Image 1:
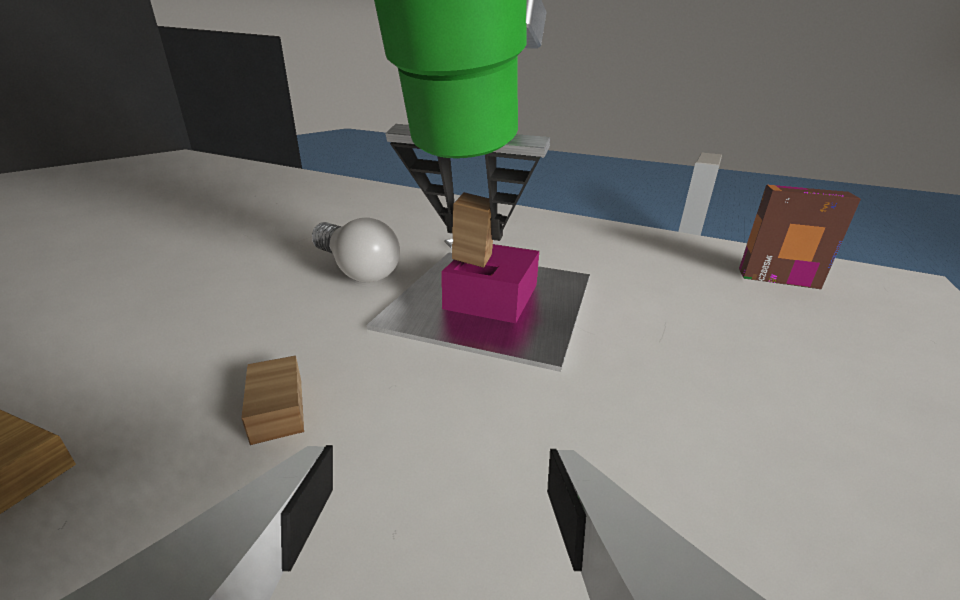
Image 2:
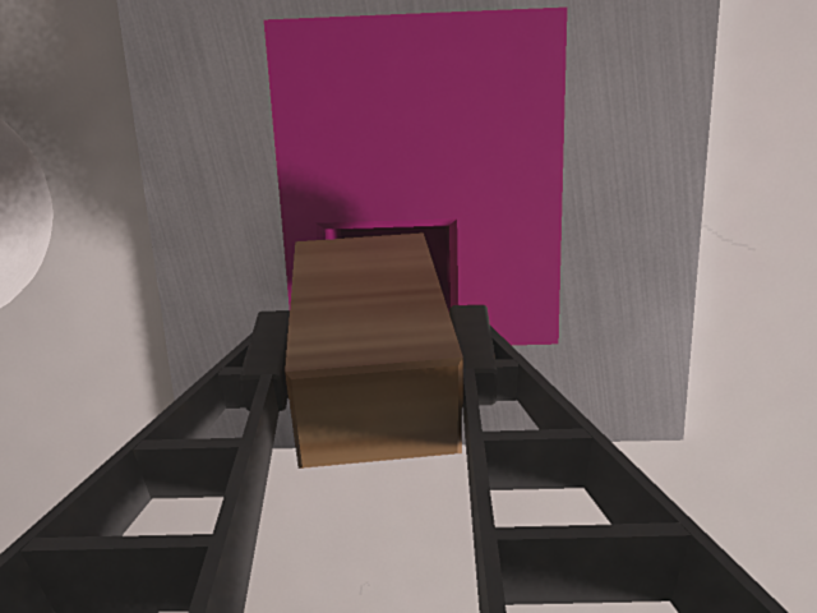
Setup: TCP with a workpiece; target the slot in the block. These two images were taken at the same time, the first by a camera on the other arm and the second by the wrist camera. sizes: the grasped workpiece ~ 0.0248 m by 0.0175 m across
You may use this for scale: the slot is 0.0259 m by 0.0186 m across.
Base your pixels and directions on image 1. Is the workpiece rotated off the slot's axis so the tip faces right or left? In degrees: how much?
Left, 2.6 degrees
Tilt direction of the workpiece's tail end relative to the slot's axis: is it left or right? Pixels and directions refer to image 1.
Right
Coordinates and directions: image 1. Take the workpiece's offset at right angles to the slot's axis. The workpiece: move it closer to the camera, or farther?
Closer
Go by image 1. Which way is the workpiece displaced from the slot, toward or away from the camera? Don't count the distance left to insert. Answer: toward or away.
away
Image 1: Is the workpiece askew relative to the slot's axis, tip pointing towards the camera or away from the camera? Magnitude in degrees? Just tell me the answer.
Away, 13.7 degrees
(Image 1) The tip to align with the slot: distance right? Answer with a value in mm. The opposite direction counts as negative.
4
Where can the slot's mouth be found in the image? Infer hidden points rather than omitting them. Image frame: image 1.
(477, 267)
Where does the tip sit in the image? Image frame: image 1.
(471, 257)
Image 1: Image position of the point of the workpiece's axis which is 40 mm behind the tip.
(475, 209)
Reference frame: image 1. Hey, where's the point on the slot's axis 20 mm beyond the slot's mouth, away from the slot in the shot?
(478, 241)
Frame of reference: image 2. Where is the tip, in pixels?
(362, 275)
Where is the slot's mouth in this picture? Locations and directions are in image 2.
(388, 272)
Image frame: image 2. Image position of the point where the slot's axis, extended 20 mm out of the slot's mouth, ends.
(382, 299)
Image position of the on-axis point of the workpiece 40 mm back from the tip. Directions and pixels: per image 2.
(375, 391)
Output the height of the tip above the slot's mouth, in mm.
6 mm
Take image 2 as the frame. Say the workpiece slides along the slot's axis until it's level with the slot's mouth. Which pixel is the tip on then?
(364, 268)
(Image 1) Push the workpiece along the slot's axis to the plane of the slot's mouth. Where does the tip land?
(471, 265)
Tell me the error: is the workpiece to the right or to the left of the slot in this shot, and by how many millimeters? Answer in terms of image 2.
To the left, 5 millimeters
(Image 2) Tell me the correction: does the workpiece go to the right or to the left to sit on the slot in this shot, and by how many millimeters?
To the right, 5 millimeters
